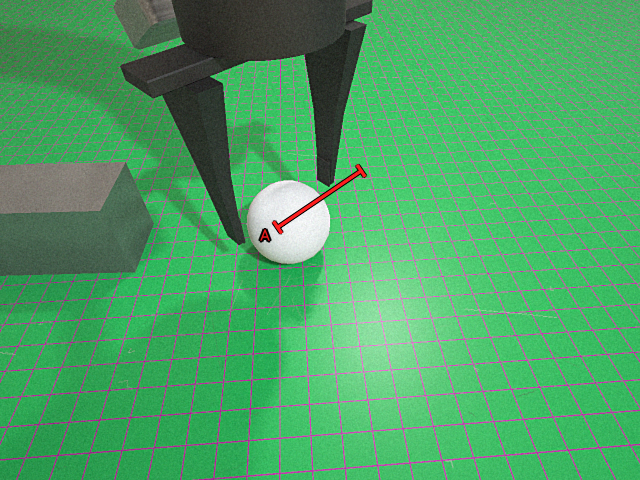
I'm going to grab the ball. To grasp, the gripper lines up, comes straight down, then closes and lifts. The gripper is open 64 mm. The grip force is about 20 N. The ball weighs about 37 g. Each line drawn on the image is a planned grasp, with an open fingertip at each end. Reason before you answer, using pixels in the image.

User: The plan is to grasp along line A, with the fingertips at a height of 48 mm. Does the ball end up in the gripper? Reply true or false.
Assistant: Open fingertips: (277, 227) and (361, 170)
Way in: clear.
Between the pads: nothing. They close 3 mm short of it.
Answer: false
